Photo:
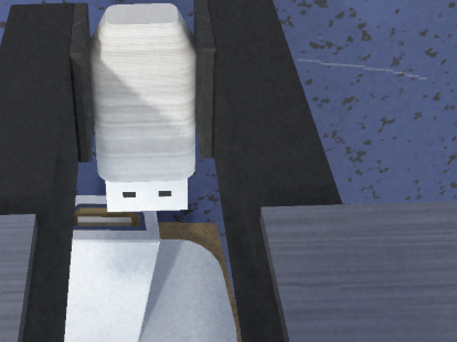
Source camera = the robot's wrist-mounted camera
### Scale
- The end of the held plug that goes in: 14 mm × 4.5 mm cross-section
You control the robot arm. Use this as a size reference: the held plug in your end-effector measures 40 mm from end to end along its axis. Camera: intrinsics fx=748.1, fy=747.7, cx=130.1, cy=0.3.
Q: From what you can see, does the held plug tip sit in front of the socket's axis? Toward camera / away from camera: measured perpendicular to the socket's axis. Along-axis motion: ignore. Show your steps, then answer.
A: Tip at [147, 202], socket at [105, 217]
Gap along the axis ≈ 20.2 mm
Pushed straight in, it lands at [133, 275]
Its miss has a component of 52.0 px toward the viewer
Scale that way ≈ 4.04 px/mm
Offset = 52.0 / 4.04 = 12.9 mm
Final answer: Yes

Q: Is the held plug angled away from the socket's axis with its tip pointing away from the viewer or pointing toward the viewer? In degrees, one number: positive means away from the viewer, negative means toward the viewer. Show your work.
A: If it were straight, the held plug would be seen about 43° from end-on
It's seen about 44° from end-on
Its back end leans 44 - 43 = 1° away from the viewer, so its tip points toward the viewer
Final answer: -1

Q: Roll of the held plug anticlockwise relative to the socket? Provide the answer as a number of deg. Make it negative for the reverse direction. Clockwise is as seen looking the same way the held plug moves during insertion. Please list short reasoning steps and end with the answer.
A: Across its tip, its midline runs from [108, 203] to [186, 201]
Matched to the socket, that would run from [108, 206] to [186, 198]
So it's rolled about 5° clockwise
Final answer: -5

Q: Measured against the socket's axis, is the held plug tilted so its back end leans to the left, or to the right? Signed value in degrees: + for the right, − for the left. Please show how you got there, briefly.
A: Tip at [147, 202]
30 mm back along its center line: [143, 65]
If it were straight, that would be at [173, 69]
The difference has a component of 30.1 px to the left
At about 6.38 px/mm, that's 30.1 / 6.38 = 4.7 mm
Its back end leans asin(4.7 / 30) = 9° that way, so its tip points to the right
Final answer: -9
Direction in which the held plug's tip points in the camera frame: [0.03, 0.85, 0.52]
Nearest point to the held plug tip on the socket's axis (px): [116, 145]
